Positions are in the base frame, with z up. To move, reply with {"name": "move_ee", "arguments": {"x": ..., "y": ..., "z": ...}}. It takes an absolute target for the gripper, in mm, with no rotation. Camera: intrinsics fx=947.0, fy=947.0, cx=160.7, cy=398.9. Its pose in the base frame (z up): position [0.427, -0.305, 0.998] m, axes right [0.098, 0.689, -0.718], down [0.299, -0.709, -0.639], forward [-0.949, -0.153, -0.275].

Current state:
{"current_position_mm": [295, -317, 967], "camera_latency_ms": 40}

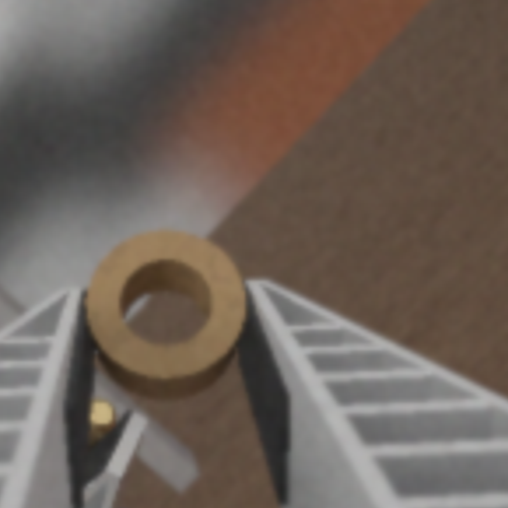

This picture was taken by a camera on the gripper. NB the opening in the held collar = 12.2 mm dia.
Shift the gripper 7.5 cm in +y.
{"name": "move_ee", "arguments": {"x": 295, "y": -242, "z": 967}}

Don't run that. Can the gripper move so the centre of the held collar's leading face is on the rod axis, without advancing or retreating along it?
{"name": "move_ee", "arguments": {"x": 296, "y": -318, "z": 966}}
